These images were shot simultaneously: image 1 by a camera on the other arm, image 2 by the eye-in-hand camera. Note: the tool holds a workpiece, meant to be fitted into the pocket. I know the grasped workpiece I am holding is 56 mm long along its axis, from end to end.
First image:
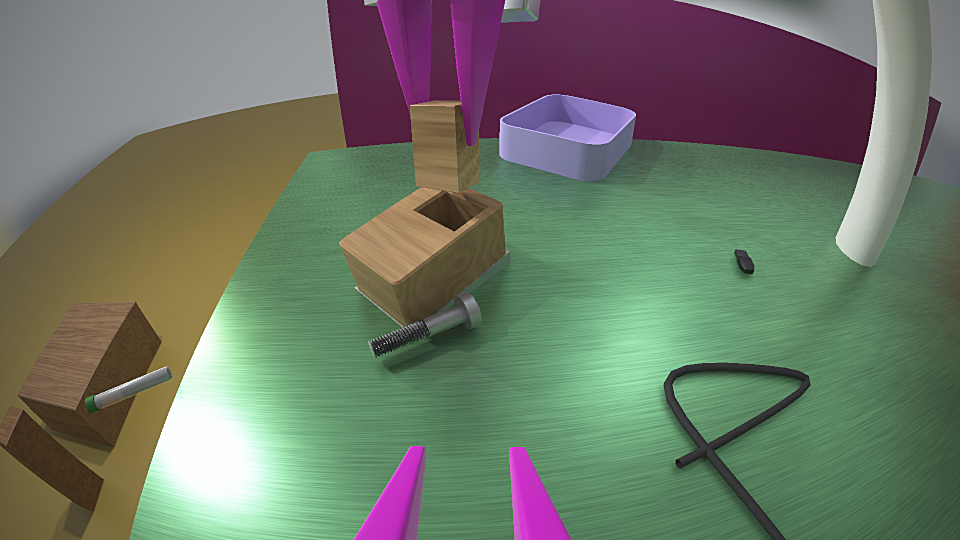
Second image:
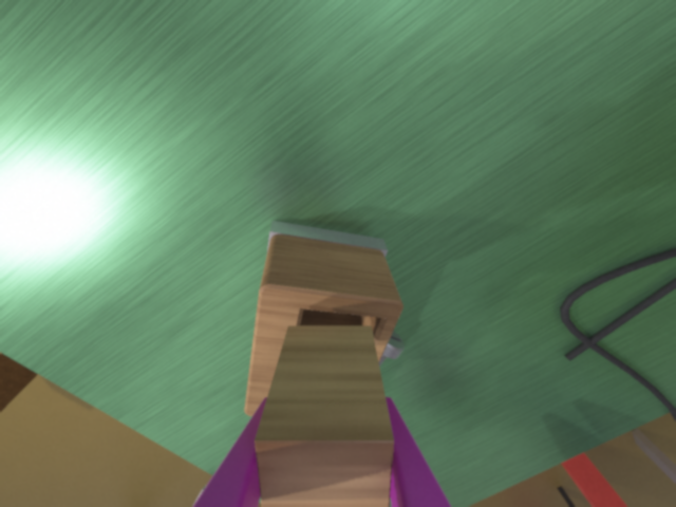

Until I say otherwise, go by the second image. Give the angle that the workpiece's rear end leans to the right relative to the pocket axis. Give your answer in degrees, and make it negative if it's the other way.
-4
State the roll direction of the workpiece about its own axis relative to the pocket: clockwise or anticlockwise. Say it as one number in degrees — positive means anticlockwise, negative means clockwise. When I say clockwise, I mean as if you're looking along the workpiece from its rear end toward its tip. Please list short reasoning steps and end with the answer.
Across its tip, its midline runs from [290, 352] to [369, 352]
Matched to the pocket, that would run from [291, 345] to [368, 359]
So it's rolled about 12° anticlockwise
Answer: 12
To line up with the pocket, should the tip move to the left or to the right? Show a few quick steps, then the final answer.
Tip at [330, 352], pocket at [336, 338]
Gap along the axis ≈ 14.2 mm
Pushed straight in, it lands at [328, 328]
Its miss has a component of 7.5 px to the left
Scale that way ≈ 2.1 px/mm
Offset = 7.5 / 2.1 = 3.6 mm
Answer: right
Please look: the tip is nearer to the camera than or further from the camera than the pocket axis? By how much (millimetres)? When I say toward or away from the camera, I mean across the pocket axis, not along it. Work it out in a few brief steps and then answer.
The second image: tip at [330, 352], pocket at [336, 338]
The first image: tip at [448, 184], pocket at [450, 208]
Let g be the gap along the axis, d the offset away from the second image's camera, and s the offset to the right in the second image
s ≈ -3.6 mm
In the second image it looks 5.4 mm out along the axis: 0.74 g + 0.67 d + 0.01 s = 5.4
In the first image it looks 16.4 mm out along the axis: 0.82 g - 0.47 d - 0.33 s = 16.4
Solving: g = 14.2 mm, d = -7.6 mm
Answer: nearer, 7.6 mm
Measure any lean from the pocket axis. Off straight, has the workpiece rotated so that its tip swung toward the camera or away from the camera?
Away from the camera
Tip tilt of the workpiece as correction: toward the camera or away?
As correction, the tip should be tilted 15° toward the camera.
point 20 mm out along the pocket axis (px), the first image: [446, 183]
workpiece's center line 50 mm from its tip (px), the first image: [444, 111]
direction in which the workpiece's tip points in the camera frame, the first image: [0.03, 0.87, 0.49]
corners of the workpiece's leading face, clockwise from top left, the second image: [289, 325], [370, 325], [368, 377], [292, 377]
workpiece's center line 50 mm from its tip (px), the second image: [325, 461]
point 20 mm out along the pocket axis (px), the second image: [340, 374]
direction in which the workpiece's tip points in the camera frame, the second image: [0.00, -0.30, 0.95]
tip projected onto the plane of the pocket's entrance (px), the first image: [451, 201]
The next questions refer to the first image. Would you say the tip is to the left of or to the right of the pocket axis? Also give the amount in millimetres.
right, 1.5 mm
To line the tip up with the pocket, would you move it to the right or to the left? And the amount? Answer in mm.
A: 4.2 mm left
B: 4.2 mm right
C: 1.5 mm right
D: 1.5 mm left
D
